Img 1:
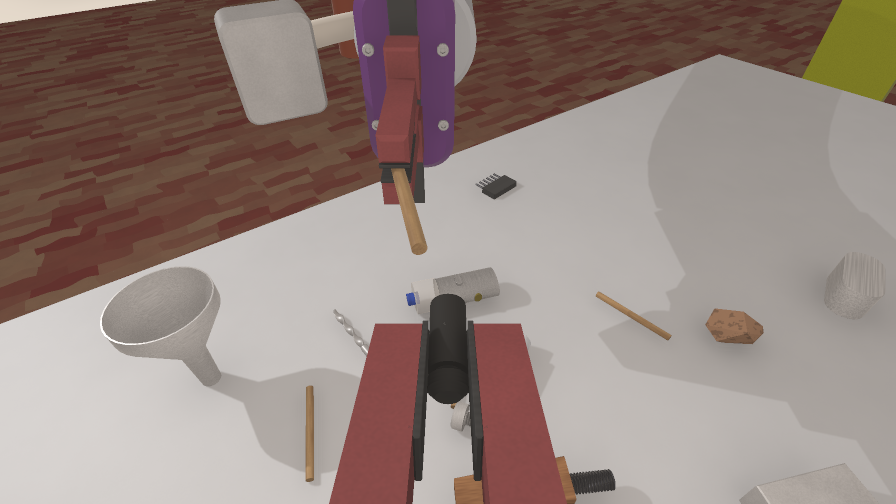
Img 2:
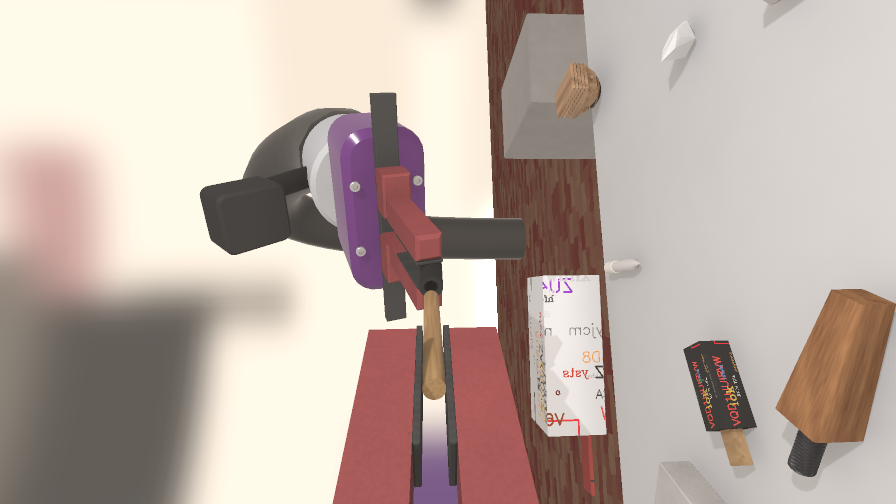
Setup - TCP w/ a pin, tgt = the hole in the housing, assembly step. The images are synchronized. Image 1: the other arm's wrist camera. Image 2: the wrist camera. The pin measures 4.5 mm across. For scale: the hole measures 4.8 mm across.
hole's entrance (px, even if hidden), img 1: (448, 305)
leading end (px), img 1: (419, 248)
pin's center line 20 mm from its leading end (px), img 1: (407, 205)
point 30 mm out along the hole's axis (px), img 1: (448, 224)
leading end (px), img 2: (431, 297)
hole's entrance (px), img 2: (431, 287)
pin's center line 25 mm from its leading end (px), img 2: (432, 327)
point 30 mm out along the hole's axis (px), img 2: (431, 337)
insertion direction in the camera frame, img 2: [-0.04, -0.42, 0.91]
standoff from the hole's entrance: 0.0199 m
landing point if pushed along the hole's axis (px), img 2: (430, 267)
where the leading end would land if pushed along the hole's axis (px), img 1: (415, 305)
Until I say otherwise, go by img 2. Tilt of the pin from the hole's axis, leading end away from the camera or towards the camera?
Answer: away
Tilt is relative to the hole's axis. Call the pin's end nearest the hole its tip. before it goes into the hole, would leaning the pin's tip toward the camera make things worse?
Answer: no
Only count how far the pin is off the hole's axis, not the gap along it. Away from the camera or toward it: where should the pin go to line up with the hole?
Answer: Away from it
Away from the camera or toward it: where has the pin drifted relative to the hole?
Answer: Toward it
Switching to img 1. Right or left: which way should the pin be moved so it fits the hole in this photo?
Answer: right
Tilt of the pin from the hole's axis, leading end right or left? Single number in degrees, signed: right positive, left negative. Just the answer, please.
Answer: 13
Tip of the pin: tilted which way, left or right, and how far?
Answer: 13° to the right
